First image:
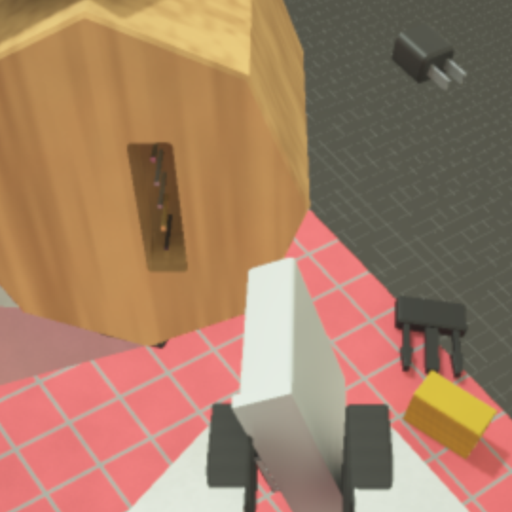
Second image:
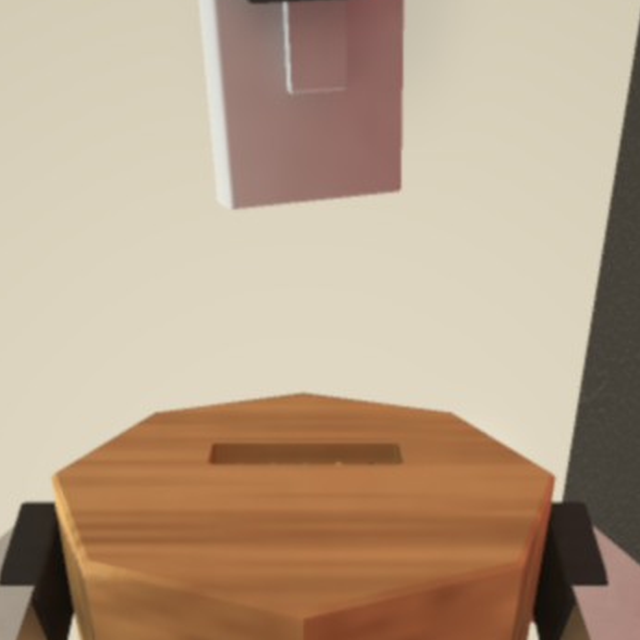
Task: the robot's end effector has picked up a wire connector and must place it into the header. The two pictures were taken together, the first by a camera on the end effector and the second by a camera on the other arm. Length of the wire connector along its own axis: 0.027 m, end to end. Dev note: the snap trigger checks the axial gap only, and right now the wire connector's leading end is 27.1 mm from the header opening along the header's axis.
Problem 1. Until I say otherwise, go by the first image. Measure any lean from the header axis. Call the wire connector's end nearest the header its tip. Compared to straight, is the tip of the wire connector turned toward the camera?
No
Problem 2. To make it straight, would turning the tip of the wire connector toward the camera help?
Yes
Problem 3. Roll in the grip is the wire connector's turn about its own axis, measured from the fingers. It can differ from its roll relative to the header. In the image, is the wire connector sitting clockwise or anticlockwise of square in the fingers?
anticlockwise
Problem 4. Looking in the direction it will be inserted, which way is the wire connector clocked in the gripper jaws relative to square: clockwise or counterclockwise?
Counterclockwise
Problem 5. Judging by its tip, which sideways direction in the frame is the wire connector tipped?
Right
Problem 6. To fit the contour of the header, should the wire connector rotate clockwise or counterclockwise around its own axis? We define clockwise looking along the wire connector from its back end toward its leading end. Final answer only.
Clockwise
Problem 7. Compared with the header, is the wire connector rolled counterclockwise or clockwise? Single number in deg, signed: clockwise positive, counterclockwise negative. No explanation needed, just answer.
-20
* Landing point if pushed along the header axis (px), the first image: (296, 213)
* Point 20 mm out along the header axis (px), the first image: (148, 293)
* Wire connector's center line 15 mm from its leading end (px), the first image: (299, 401)
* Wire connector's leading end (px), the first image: (299, 328)
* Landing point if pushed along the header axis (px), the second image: (309, 395)
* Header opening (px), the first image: (159, 212)
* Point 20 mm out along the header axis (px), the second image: (305, 289)
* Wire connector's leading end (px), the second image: (310, 197)
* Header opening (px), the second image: (305, 453)
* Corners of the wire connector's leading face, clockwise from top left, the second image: (217, 203), (382, 186), (402, 191), (230, 210)
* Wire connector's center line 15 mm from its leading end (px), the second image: (305, 64)
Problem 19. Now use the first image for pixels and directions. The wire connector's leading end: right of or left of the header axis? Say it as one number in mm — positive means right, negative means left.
22
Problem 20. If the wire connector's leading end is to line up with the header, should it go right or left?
Left
